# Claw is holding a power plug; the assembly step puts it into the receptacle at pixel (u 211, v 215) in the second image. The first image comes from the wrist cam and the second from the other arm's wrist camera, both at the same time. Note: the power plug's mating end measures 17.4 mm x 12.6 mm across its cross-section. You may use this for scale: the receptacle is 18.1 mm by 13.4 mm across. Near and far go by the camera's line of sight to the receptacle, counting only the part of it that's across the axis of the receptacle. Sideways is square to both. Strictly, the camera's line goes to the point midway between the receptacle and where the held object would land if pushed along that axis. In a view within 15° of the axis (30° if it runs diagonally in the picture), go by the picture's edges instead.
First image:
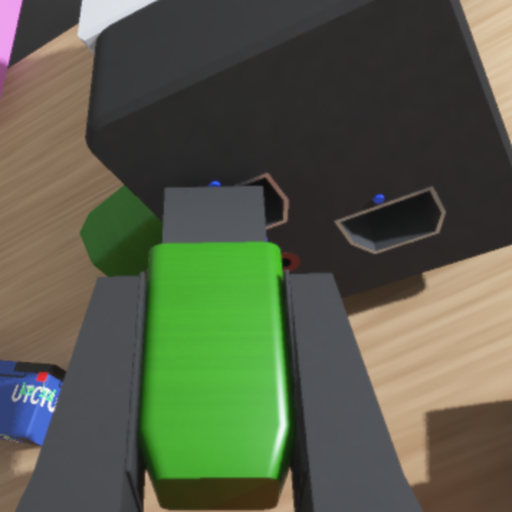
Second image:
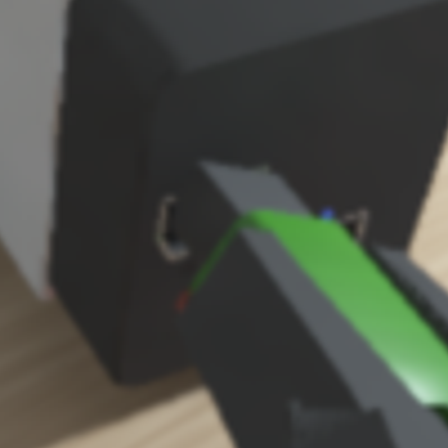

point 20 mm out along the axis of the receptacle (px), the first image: (246, 303)
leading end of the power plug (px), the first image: (214, 208)
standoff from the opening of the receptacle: 2.9 mm
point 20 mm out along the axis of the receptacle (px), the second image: (279, 300)
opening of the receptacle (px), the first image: (238, 212)
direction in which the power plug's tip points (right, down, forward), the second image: [-0.42, -0.63, 0.65]
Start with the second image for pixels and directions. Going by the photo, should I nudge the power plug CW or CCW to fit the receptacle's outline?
Nudge it 28° CCW.
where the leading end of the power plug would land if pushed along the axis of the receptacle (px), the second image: (208, 187)
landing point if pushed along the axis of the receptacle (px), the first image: (213, 196)
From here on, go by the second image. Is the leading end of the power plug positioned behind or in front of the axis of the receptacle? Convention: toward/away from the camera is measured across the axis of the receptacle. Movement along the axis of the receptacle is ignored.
in front
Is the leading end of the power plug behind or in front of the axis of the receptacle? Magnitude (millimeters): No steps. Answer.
6.7 mm in front
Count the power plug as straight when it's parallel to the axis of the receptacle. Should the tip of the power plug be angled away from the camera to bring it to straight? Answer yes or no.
no
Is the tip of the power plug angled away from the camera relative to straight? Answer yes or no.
yes
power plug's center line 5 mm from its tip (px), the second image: (233, 219)
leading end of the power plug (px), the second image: (217, 199)
